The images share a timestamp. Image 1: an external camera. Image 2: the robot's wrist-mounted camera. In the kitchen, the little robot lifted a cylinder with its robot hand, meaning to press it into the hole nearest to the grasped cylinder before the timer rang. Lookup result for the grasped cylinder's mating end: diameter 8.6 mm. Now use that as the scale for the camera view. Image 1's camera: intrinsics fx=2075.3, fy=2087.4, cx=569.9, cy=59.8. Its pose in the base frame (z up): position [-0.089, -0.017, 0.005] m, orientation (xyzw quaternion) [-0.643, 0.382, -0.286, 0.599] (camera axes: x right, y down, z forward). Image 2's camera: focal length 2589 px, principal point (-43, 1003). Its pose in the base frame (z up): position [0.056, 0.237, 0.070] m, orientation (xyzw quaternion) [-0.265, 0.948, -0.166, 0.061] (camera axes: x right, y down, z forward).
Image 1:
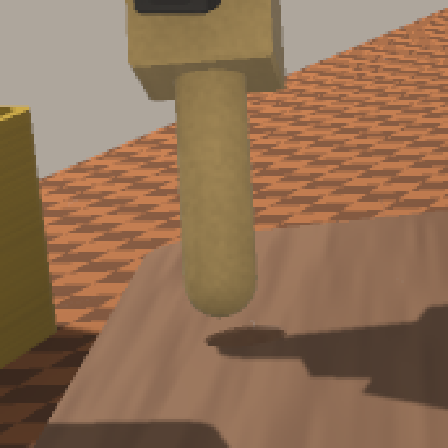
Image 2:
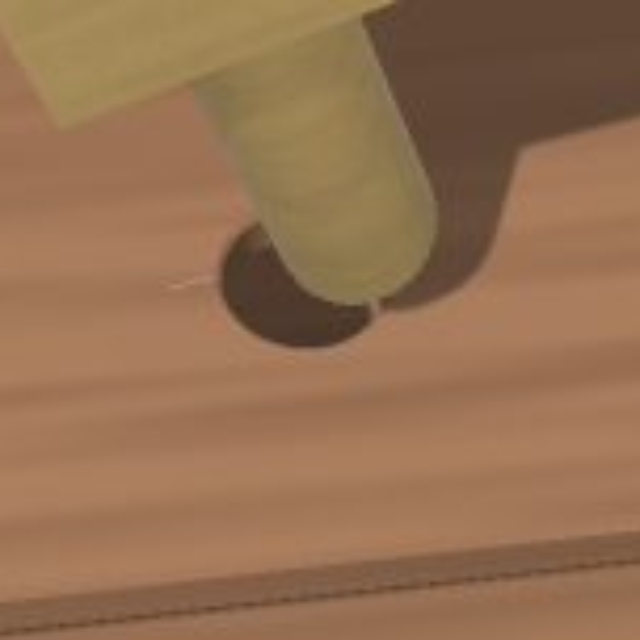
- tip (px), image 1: (222, 316)
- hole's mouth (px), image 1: (246, 335)
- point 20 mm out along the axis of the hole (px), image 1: (228, 170)
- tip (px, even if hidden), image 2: (375, 265)
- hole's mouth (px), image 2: (305, 275)
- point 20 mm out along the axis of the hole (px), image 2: (345, 28)
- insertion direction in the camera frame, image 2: [0.03, 0.35, 0.94]
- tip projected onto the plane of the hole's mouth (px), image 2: (368, 301)
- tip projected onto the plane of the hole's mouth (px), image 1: (225, 344)

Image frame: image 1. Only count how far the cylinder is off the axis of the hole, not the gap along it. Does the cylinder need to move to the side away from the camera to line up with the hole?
Yes

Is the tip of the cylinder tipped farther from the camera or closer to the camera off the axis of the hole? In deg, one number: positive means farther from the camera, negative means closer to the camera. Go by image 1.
-22

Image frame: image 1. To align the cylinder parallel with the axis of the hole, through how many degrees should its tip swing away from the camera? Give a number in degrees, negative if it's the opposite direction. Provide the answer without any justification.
22

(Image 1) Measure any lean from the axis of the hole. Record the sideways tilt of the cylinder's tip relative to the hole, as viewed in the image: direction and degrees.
Left, 3°

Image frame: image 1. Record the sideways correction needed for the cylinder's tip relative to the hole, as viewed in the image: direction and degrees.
Right, 3°
